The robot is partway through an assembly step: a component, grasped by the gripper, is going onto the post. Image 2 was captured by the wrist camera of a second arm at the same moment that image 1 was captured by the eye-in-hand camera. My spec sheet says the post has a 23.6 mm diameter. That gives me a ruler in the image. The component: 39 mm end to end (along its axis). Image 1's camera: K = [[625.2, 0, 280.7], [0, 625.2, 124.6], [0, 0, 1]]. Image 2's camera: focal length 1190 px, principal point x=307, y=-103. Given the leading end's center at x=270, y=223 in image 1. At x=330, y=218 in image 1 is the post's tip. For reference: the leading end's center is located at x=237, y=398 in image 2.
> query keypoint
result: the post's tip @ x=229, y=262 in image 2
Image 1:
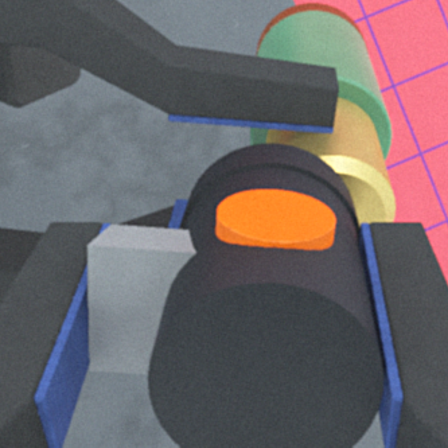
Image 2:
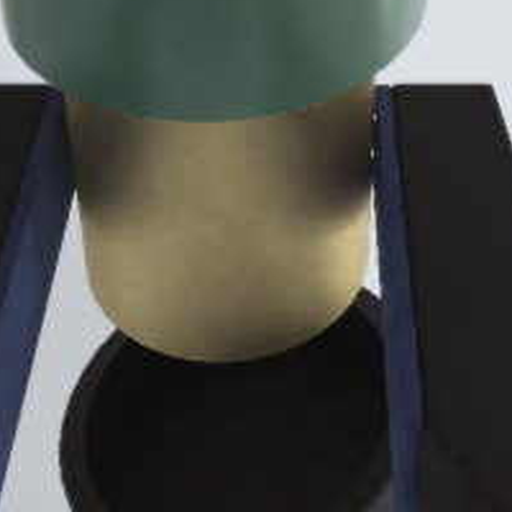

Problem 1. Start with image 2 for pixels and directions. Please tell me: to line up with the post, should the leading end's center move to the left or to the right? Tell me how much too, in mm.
0.2 mm left
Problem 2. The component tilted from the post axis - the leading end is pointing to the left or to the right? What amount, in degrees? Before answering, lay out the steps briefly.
Leading end at x=237, y=398
10 mm back along its center line: x=263, y=479
If it were straight, that would be at x=241, y=479
The difference has a component of 22.8 px to the right
At about 12.2 px/mm, that's 22.8 / 12.2 = 1.9 mm
Its rear end leans asin(1.9 / 10) = 11° that way, so its leading end points to the left
Final answer: 11° left
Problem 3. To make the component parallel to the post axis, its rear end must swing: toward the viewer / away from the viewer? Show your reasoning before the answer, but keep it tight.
Leading end at x=237, y=398
10 mm back along its center line: x=263, y=479
If it were straight, that would be at x=241, y=479
The difference has a component of 3.4 px toward the viewer
At about 11.14 px/mm, that's 3.4 / 11.14 = 0.3 mm
Its rear end leans asin(0.3 / 10) = 2° that way, so its leading end points away from the viewer
Final answer: Away
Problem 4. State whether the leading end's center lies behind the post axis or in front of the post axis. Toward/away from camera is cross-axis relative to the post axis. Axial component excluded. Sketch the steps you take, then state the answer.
Image 2: leading end at x=237, y=398, post at x=229, y=262
Image 1: leading end at x=270, y=223, post at x=330, y=218
Let g be the gap along the axis, d the offset away from image 2's camera, and s the offset to the right in image 2
s ≈ 0.2 mm
In image 2 it looks 10.2 mm out along the axis: 0.69 g - 0.72 d = 10.2
In image 1 it looks -10.0 mm across the axis (right is positive): 0.95 d + 0.3 s = -10.0
Solving: g = 3.7 mm, d = -10.6 mm
Final answer: In front
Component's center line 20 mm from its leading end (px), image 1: x=268, y=288
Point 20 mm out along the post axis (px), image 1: x=339, y=301
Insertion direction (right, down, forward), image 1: [0.00, -0.48, 0.88]
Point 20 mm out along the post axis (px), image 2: x=236, y=418
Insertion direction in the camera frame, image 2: [0.00, -0.87, -0.49]
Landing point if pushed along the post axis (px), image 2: x=236, y=366
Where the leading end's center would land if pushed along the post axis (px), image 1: x=270, y=209
